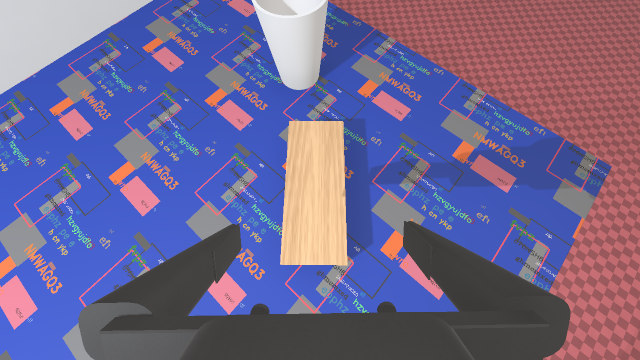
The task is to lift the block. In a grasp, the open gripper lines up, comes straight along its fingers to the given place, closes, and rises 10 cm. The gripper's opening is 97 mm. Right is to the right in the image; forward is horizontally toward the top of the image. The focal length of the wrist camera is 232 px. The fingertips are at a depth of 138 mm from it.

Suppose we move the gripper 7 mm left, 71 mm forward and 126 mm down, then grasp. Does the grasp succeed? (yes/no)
yes

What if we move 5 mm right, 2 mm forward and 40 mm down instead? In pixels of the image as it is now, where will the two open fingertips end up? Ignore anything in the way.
[264, 239] and [391, 237]

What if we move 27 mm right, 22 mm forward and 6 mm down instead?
[288, 203] and [438, 200]

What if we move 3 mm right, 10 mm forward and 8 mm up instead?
[242, 218] and [410, 215]

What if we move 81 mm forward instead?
[253, 120] and [389, 118]
